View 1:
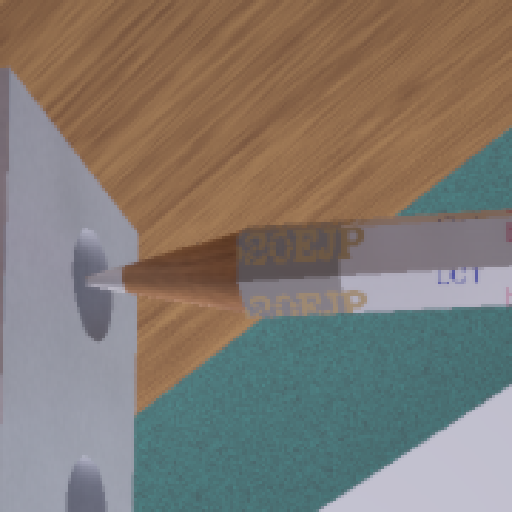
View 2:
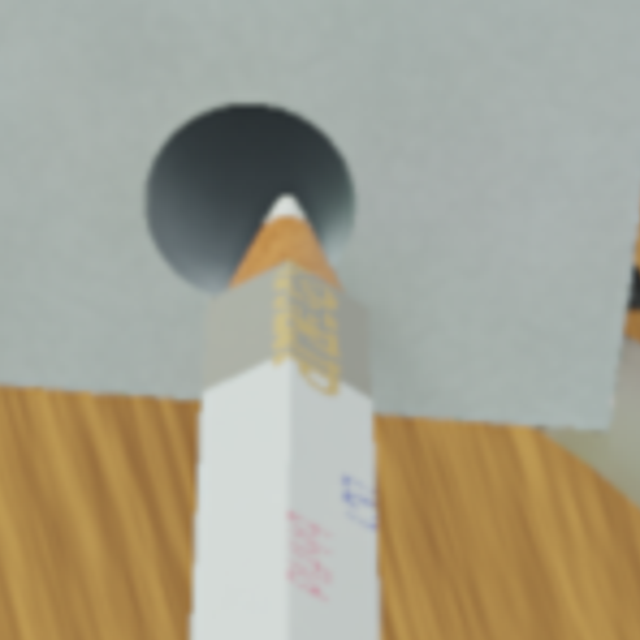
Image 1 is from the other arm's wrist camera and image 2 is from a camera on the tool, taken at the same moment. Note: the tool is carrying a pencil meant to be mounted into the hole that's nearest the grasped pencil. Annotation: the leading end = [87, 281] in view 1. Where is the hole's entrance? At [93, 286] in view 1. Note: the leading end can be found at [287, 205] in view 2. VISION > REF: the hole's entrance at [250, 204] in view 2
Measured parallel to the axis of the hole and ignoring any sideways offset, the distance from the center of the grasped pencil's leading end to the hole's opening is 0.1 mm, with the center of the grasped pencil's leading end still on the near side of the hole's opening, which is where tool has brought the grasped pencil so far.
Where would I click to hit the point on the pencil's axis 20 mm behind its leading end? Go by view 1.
[280, 270]

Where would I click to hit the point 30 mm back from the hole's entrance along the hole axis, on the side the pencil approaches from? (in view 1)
[382, 270]

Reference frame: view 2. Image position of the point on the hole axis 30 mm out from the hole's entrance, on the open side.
[243, 475]

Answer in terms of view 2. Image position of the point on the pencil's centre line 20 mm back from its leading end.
[286, 378]

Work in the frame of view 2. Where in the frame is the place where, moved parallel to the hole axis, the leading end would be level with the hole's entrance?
[287, 204]

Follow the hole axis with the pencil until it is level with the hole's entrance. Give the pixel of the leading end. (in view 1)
[86, 281]

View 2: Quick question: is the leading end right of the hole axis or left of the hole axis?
right

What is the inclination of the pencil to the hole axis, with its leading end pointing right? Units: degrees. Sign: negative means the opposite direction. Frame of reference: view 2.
0
